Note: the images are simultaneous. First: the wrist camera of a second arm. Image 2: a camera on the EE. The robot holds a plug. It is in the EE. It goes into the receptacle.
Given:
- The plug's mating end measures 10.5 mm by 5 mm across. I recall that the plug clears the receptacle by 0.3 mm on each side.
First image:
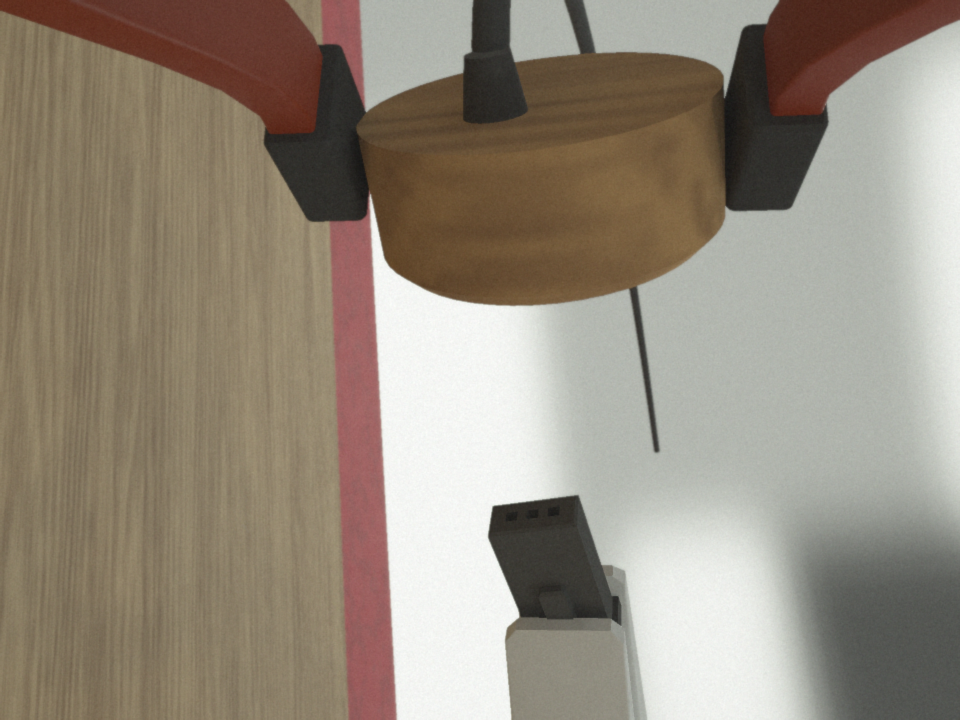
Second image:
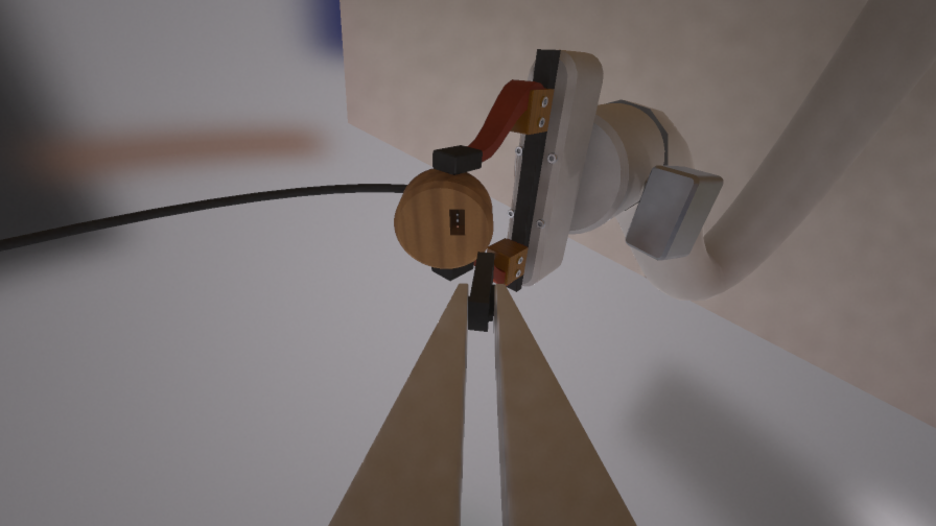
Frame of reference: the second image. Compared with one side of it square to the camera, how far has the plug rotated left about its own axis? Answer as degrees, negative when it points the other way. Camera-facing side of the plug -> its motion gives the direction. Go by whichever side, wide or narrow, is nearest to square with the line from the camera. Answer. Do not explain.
5
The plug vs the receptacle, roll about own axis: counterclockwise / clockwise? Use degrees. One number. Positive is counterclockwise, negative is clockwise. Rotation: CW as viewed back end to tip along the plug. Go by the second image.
-1
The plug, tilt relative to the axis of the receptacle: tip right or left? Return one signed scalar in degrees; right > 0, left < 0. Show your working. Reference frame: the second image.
Tip at (486,264)
20 mm back along its center line: (478,314)
If it were straight, that would be at (487,308)
The difference has a component of 8.2 px left
At about 3.78 px/mm, that's 8.2 / 3.78 = 2.2 mm
Its back end leans asin(2.2 / 20) = 6° that way, so its tip points right
Final answer: 6
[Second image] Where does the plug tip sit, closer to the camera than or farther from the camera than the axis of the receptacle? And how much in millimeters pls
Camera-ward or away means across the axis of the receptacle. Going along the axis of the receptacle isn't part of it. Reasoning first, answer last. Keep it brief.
The second image: tip at (486,264), receptacle at (457,222)
The first image: tip at (532,514), receptacle at (515,259)
Let g be the gap along the axis, d the offset away from the second image's camera, and s the offset to the right in the second image
s ≈ 10.3 mm
In the second image it looks 11.8 mm out along the axis: 0.48 g + 0.88 d - 0.07 s = 11.8
In the first image it looks 29.1 mm out along the axis: 0.92 g + 0.05 d + 0.39 s = 29.1
Solving: g = 27.3 mm, d = -0.7 mm
Final answer: 0.7 mm closer
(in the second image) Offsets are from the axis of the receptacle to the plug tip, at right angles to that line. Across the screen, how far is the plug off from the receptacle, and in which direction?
10.3 mm to the right
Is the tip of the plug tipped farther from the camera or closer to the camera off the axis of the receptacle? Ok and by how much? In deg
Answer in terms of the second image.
8 degrees closer
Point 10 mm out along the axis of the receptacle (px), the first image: (525,338)
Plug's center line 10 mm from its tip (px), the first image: (553,571)
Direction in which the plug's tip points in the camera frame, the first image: [-0.29, -0.78, -0.55]
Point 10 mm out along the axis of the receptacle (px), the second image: (455,236)
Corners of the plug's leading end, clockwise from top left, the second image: (478,251), (494,252), (493,277), (477,275)
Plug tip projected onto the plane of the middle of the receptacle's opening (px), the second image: (485,222)
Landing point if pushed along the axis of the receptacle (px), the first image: (501,301)
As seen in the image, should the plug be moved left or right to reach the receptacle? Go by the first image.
Right
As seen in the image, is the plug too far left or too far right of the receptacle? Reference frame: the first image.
Too far left
